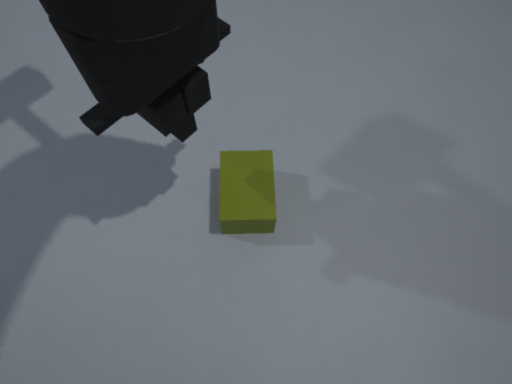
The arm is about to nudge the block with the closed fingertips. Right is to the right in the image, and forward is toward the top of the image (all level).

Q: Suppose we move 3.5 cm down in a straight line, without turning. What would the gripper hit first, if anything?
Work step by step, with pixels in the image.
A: Path of the gripper's tip: (178, 127) to (187, 156)
Height above the table: 8.3 cm to 4.8 cm
Nothing is in the way.
Answer: Nothing
